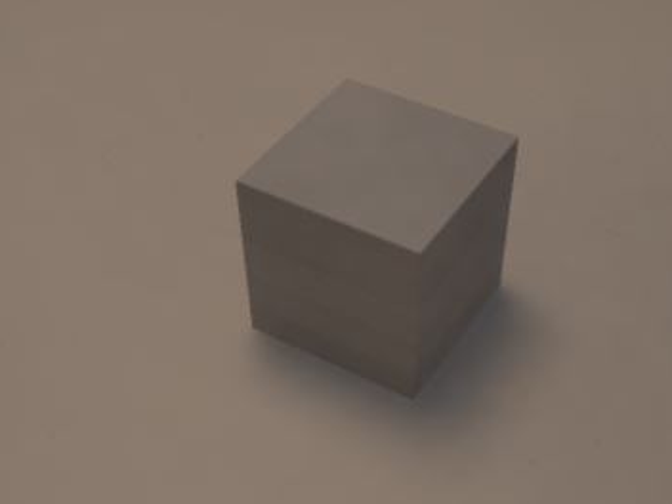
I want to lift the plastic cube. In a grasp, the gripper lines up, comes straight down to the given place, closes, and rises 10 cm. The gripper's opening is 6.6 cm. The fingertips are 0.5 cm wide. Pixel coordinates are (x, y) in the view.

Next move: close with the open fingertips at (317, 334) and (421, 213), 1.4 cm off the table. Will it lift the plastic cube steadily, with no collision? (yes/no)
yes
